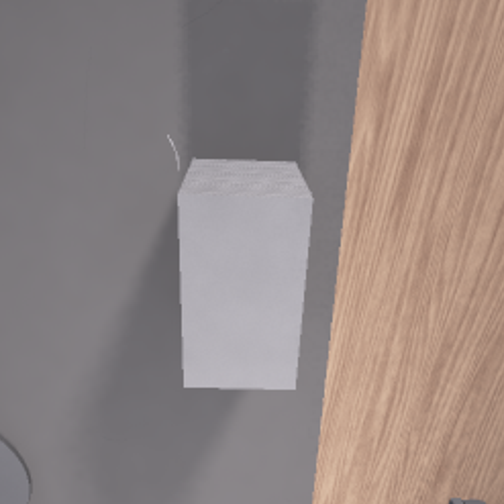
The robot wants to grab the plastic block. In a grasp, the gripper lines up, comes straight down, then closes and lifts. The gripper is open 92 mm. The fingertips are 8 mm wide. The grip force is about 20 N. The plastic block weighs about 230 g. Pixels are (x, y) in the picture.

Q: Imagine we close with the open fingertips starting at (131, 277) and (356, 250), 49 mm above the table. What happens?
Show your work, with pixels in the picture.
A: Way in: clear.
The fingers overlap it by 21 mm from their tips.
Width at the pads: 47 mm
Once gripped, the pads press on it about 10° from head-on.
Weight: about 230 g
Center of mass: (242, 269), 7 mm horizontally from the middle of where it's gripped
The pads can hold that.
Answer: It's held firmly, and lifts cleanly.
